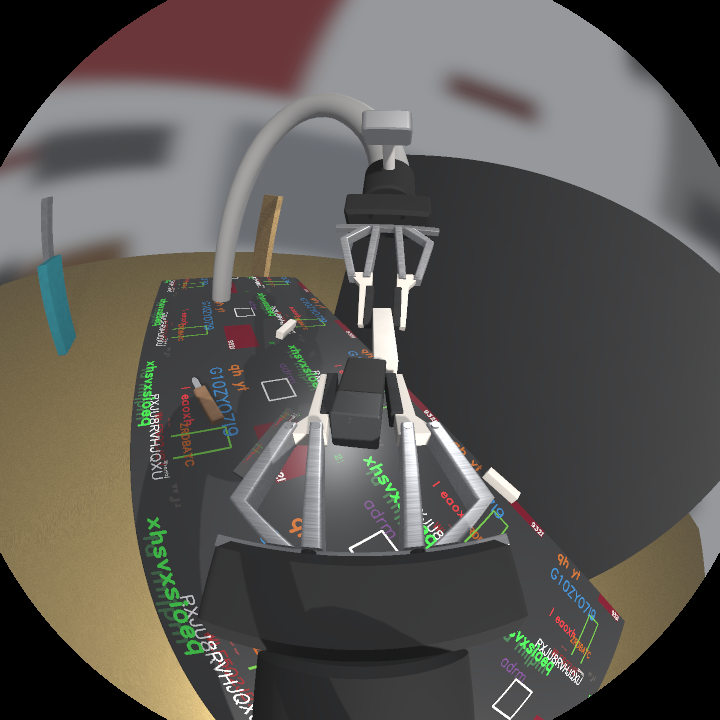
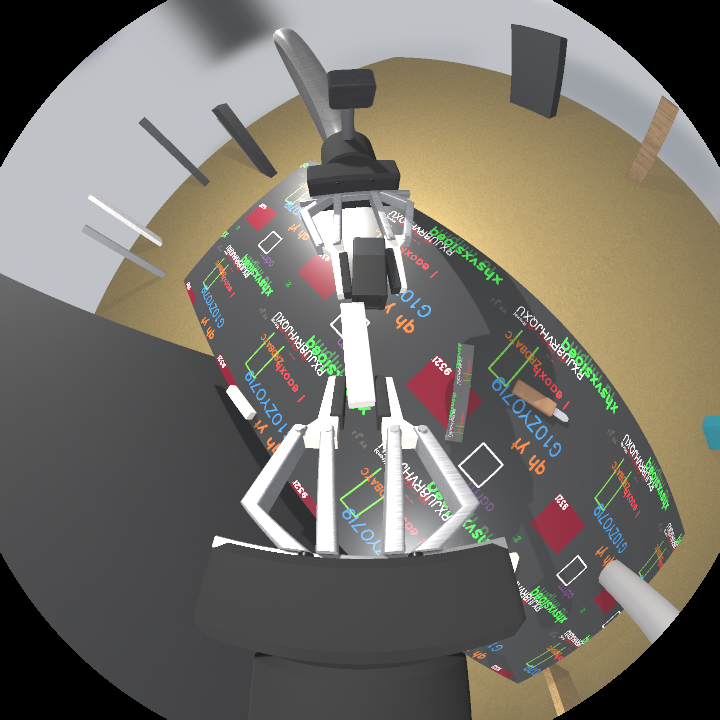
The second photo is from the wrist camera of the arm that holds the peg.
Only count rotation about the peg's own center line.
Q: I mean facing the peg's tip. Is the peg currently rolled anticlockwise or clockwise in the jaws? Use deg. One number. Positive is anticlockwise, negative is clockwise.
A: -1
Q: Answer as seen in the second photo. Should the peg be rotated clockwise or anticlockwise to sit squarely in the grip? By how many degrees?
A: 1° clockwise
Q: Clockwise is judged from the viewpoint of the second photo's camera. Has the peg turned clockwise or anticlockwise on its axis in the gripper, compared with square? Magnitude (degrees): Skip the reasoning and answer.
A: 1° anticlockwise
